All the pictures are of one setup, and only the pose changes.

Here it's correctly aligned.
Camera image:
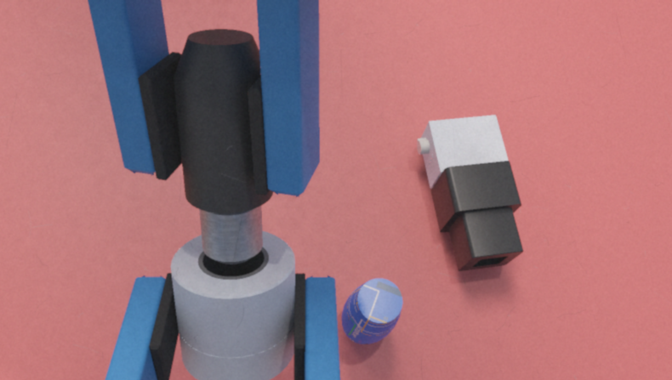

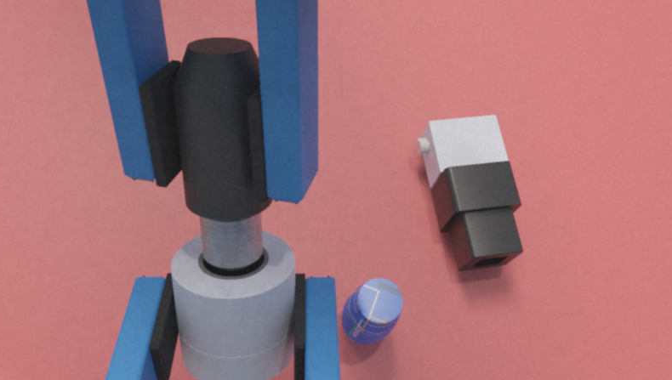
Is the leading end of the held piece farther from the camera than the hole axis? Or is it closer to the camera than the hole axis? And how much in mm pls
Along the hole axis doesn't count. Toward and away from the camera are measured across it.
0 mm
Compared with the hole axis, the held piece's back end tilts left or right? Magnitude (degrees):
0°
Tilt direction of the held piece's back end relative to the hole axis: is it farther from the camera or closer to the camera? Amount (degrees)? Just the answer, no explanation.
0°
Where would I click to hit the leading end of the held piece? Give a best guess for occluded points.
(233, 258)

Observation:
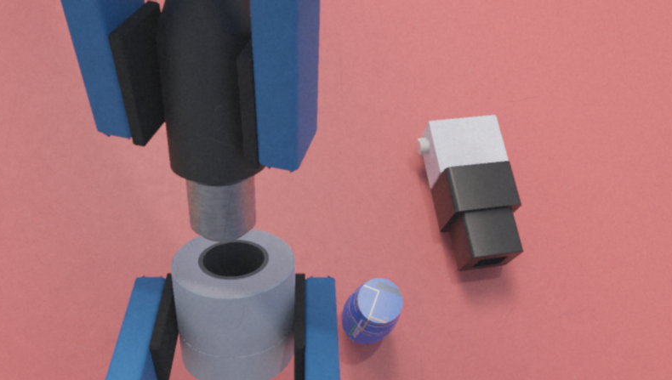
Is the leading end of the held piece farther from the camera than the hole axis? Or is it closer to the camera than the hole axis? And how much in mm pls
Closer, 7 mm
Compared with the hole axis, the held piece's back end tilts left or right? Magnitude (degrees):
0°
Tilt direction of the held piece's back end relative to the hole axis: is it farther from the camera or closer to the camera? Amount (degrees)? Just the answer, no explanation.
0°
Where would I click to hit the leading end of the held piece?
(223, 229)

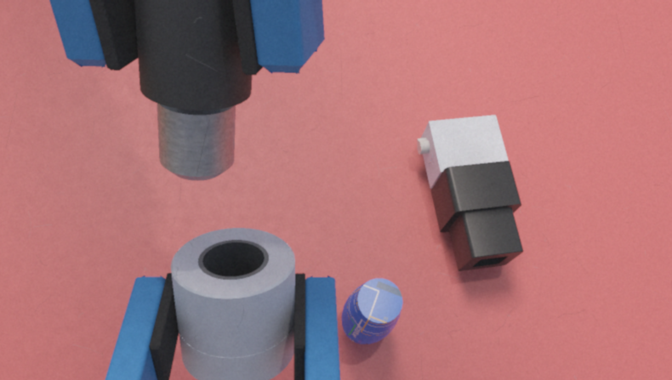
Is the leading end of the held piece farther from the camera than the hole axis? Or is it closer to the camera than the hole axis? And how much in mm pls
Closer, 11 mm
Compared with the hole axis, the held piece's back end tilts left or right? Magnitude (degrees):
Right, 4°
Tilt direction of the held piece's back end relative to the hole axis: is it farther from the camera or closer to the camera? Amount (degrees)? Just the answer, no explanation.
Closer, 3°
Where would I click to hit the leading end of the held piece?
(197, 168)

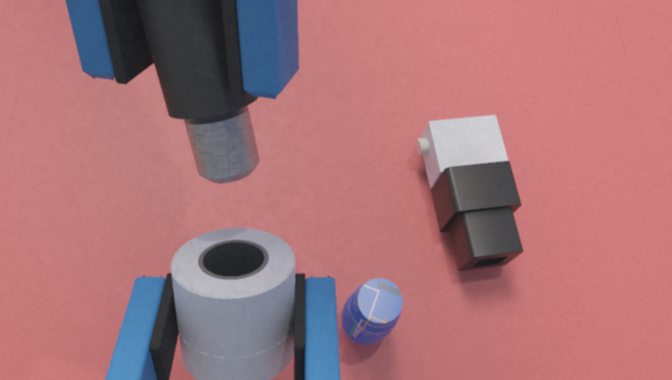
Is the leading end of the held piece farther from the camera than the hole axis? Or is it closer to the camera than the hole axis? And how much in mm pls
Farther, 2 mm
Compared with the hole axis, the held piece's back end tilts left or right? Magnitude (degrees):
Left, 10°
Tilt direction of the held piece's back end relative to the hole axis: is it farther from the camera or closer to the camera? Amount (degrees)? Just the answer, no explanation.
Farther, 6°
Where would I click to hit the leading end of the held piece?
(231, 174)

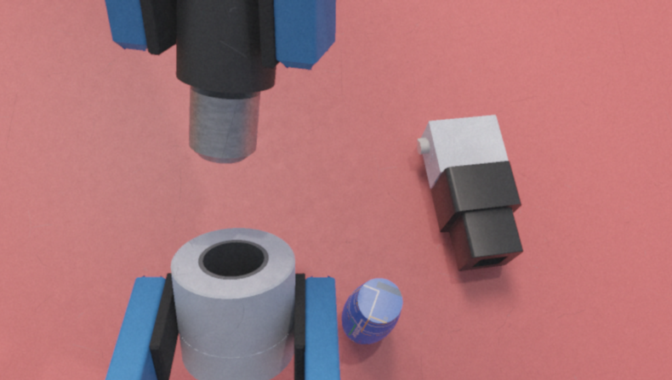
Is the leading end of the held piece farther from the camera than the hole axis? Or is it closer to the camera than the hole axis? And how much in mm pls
Closer, 2 mm
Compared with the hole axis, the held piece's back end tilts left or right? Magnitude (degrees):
Right, 6°
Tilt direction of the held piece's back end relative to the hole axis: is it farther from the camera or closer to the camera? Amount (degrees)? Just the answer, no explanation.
Farther, 2°
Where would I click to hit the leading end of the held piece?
(222, 154)

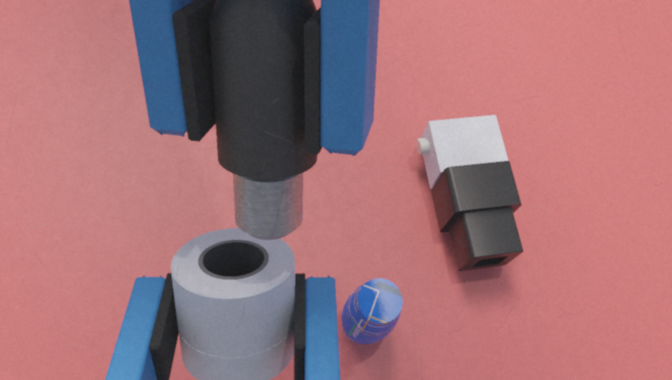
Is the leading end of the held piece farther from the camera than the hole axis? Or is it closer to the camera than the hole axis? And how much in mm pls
Closer, 11 mm
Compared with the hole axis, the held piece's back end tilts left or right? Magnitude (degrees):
0°
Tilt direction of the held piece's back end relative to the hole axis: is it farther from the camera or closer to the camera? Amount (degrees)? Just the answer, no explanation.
0°
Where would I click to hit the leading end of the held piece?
(269, 227)

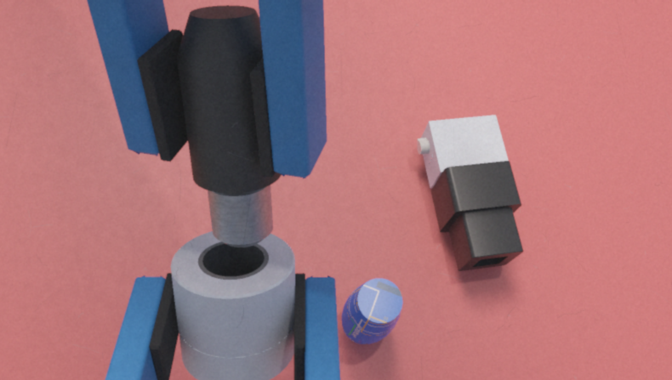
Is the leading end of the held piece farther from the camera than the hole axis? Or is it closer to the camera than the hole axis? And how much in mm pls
0 mm
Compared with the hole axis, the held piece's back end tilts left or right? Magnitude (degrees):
Left, 2°
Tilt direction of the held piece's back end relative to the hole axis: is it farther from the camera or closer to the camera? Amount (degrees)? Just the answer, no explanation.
Farther, 1°
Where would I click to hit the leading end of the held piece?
(243, 235)
